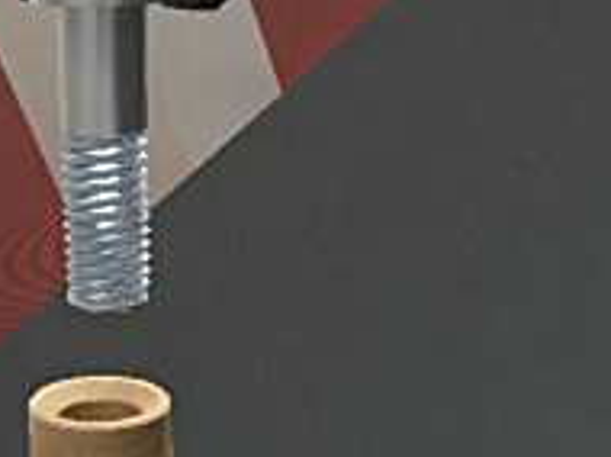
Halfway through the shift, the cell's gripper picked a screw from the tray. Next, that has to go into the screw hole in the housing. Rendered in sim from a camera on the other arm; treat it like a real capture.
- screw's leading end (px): (108, 300)
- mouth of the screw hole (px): (99, 399)
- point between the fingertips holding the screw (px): (114, 5)
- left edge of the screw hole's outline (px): (56, 401)
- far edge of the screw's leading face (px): (107, 289)
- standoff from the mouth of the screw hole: 11.8 mm
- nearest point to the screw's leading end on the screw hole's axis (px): (97, 305)
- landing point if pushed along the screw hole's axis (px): (110, 394)
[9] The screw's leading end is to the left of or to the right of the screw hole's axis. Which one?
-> right
